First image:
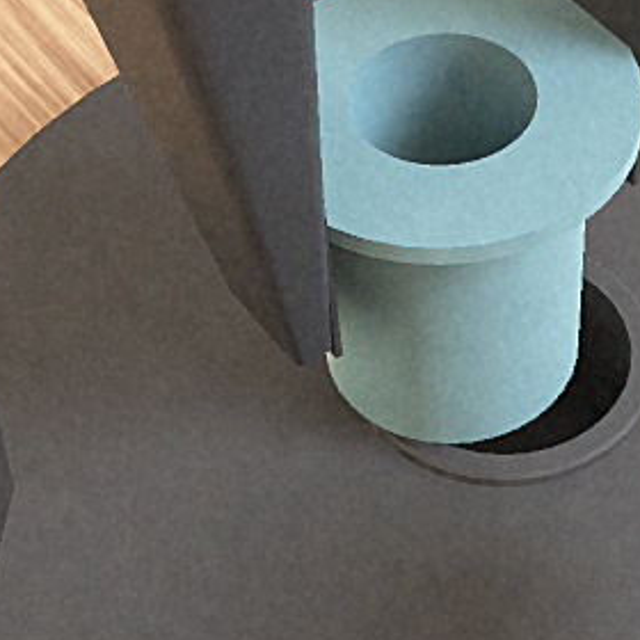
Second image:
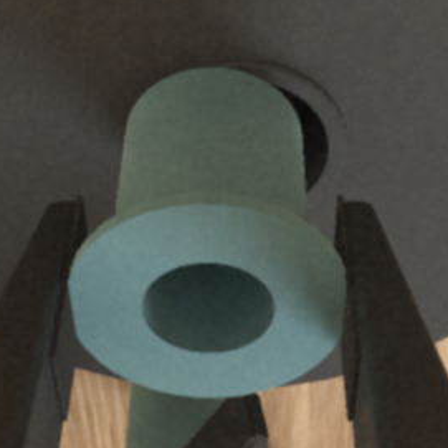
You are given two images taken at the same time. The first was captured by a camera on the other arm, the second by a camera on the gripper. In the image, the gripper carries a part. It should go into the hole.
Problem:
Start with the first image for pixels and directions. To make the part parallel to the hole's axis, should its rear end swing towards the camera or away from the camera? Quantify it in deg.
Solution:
0.3° away
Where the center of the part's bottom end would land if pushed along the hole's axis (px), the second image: (213, 134)
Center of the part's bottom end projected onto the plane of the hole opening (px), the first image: (452, 349)
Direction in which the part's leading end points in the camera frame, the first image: [0.03, 0.59, 0.81]
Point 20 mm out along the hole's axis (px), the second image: (243, 245)
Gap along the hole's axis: 1 mm
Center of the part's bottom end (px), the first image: (451, 340)
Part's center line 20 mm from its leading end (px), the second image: (210, 235)
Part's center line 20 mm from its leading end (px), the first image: (446, 204)
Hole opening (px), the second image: (241, 152)
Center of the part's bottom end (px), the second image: (213, 140)
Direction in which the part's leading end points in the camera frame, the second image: [0.00, -0.67, 0.74]
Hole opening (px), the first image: (503, 350)
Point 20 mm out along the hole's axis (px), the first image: (505, 215)
